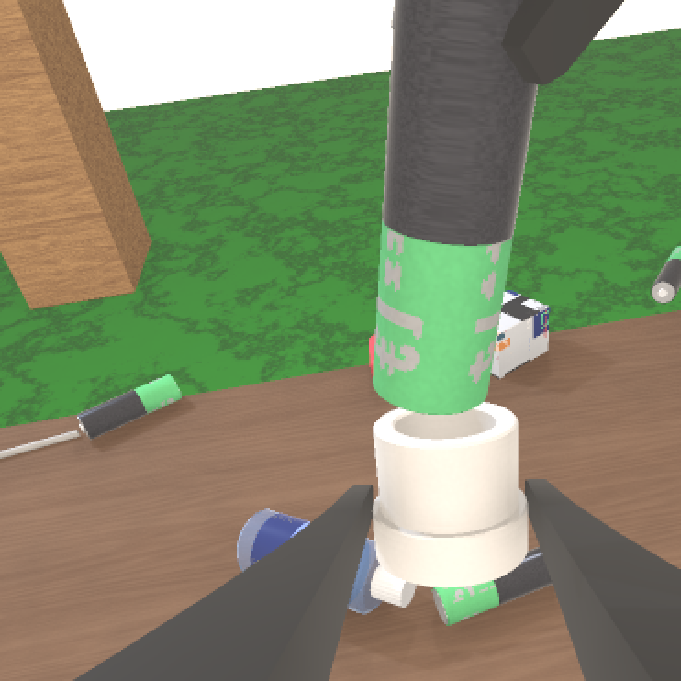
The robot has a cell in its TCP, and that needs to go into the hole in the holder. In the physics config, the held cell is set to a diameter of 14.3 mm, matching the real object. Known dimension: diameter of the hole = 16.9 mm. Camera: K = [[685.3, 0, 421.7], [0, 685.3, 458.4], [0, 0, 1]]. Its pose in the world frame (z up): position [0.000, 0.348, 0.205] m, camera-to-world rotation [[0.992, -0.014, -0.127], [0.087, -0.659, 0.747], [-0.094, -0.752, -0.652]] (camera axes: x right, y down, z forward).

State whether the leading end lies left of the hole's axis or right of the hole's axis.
Left
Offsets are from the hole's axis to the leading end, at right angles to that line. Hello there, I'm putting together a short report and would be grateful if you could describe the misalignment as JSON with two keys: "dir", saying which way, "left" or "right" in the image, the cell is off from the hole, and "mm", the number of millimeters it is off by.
{"dir": "left", "mm": 1.9}
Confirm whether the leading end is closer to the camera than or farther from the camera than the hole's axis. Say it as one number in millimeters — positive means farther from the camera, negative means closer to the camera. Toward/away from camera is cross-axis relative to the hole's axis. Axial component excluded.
-25.8
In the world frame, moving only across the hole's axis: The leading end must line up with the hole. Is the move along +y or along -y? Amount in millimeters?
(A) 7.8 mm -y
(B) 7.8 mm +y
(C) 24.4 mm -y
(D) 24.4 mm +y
D
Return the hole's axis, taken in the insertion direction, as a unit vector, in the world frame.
[0.00, -0.33, -0.94]
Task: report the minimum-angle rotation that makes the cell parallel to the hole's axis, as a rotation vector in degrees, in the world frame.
[-11, -9, 3]
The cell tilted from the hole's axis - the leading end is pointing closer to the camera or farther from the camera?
Farther
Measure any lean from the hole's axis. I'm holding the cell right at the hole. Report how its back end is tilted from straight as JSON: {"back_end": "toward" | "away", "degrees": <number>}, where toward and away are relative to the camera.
{"back_end": "toward", "degrees": 12}
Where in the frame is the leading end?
[430, 388]
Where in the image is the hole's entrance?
[445, 420]
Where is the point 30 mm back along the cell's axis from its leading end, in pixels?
[459, 123]
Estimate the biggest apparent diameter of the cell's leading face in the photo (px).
114 px
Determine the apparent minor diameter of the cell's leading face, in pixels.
53 px
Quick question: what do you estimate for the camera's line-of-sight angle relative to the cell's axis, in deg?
62°
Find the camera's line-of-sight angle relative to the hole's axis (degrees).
71°
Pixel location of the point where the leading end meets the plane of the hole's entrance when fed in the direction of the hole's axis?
[435, 483]
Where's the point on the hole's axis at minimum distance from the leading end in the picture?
[441, 343]
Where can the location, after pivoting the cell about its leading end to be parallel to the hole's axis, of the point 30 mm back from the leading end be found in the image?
[414, 120]
